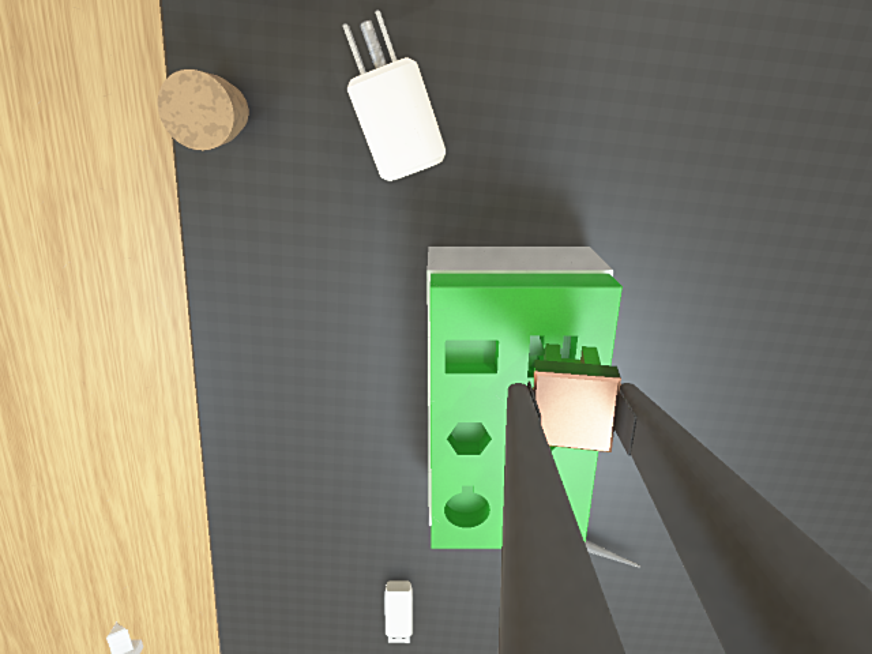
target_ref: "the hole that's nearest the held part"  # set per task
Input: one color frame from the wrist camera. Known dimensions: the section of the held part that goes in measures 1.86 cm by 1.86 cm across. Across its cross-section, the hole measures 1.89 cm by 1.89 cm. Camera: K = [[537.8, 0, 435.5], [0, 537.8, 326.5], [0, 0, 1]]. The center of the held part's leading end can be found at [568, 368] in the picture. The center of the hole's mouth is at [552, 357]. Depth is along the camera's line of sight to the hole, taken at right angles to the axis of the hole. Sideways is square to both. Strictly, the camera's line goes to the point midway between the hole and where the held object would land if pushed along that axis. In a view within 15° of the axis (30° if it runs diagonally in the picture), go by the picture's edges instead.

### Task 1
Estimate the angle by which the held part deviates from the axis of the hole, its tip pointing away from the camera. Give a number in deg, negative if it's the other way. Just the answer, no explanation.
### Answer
9

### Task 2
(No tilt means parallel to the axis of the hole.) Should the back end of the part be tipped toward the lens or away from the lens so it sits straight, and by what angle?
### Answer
Away from the lens, 9°

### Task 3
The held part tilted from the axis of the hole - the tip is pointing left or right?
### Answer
Right

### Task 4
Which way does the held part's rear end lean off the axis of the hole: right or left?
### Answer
Left

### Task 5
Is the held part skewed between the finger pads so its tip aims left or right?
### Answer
Right

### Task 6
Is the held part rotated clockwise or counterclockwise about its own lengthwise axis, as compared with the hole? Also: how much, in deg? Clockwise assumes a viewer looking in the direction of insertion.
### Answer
0 degrees

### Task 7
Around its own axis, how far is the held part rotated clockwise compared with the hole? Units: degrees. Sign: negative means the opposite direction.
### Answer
0

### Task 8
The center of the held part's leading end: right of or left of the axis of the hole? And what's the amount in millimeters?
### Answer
Right, 4.0 mm

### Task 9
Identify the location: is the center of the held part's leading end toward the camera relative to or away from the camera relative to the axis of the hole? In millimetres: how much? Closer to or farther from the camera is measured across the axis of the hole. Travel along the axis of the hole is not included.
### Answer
Toward, 0.4 mm

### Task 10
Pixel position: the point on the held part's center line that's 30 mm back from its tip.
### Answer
[572, 404]

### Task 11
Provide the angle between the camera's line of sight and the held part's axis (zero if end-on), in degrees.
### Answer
23 degrees

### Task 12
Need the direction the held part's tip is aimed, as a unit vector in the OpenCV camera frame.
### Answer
[0.19, -0.32, 0.93]

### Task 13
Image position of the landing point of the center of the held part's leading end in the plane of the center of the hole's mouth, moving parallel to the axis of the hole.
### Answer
[561, 352]
